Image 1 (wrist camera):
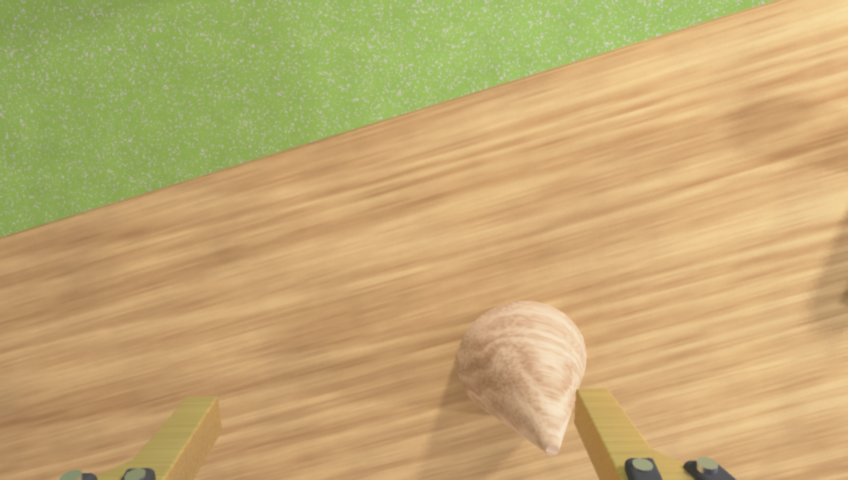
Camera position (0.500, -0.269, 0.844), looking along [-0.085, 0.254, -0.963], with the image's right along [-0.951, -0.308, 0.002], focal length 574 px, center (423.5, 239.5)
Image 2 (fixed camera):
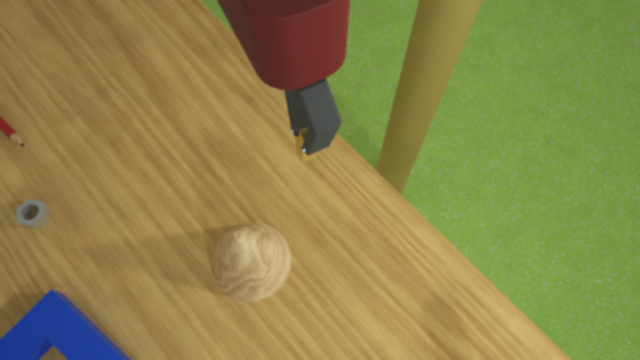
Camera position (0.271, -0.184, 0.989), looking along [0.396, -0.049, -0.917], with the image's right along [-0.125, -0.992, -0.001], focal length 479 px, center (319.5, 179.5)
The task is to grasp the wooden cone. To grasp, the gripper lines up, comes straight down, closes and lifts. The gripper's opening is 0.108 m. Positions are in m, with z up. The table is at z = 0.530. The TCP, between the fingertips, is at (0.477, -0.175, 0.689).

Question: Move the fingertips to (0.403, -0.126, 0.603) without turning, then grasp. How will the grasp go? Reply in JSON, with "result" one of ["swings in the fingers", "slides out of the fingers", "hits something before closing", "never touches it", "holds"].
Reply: {"result": "holds"}
